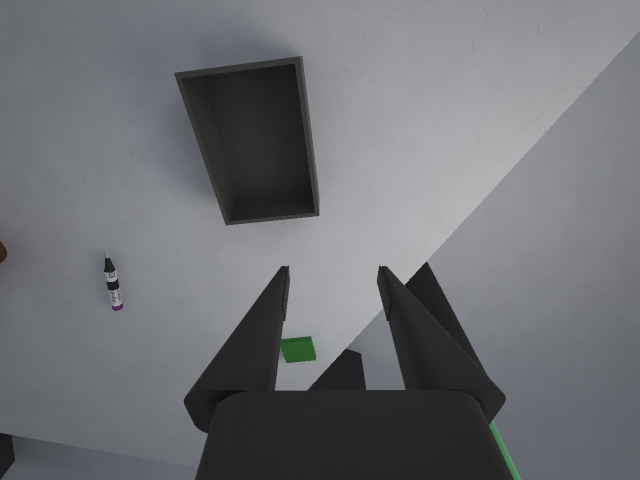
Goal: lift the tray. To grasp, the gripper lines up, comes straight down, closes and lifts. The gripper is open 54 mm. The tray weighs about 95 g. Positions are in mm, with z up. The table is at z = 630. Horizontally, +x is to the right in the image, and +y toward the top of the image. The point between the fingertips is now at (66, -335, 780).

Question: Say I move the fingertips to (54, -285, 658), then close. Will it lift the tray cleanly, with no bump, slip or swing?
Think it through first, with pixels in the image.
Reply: Open fingertips: (284, 139) and (345, 139)
Their height above the table: 28 mm
Way in: clear.
The fingers overlap it by 16 mm from their tips.
Width at the pads: 4 mm
Once gripped, the pads press on it head-on.
Weight: about 95 g
Center of mass: (262, 145), 44 mm horizontally from the middle of where it's gripped
The pads can hold that.
Answer: Yes
